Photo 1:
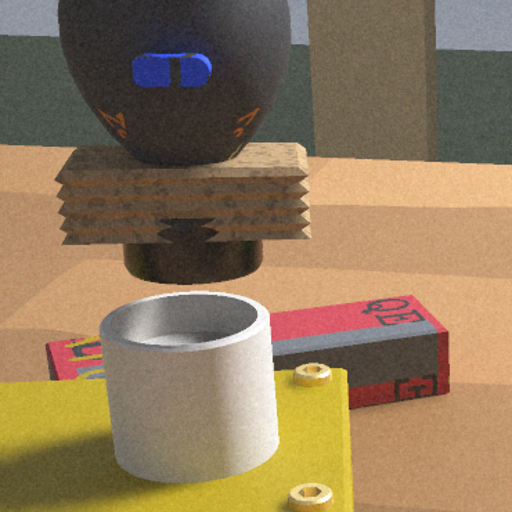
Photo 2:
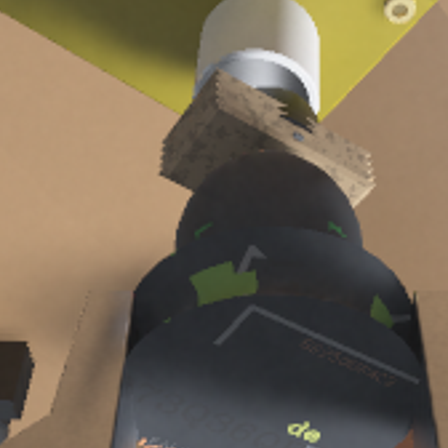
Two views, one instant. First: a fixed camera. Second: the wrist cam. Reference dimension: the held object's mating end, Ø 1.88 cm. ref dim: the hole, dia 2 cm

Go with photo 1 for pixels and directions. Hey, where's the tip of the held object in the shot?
[194, 266]

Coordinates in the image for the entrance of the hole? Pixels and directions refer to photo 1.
[184, 318]

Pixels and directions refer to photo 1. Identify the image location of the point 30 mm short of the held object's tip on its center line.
[178, 45]

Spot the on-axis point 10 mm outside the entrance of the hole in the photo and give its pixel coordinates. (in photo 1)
[177, 250]

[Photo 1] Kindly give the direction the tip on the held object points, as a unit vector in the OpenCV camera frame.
[-0.02, 0.93, 0.37]

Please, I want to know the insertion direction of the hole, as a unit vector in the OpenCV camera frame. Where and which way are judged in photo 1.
[-0.01, 0.91, 0.42]

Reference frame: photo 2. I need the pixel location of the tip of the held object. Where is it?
[267, 128]

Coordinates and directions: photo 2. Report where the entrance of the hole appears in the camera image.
[255, 104]

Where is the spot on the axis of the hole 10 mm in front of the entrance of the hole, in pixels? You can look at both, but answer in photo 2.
[253, 138]

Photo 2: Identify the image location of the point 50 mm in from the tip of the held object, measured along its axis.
[270, 336]

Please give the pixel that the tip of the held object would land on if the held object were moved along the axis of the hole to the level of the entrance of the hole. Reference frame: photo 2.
[268, 104]

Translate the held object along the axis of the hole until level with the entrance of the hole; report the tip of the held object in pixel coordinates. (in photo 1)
[199, 314]

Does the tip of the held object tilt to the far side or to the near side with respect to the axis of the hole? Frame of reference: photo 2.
Far side

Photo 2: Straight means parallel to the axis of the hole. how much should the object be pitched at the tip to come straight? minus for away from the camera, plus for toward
+2°

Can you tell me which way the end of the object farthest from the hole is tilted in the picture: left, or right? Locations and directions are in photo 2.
Right

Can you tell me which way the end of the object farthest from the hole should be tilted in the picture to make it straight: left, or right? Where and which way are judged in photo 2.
Left
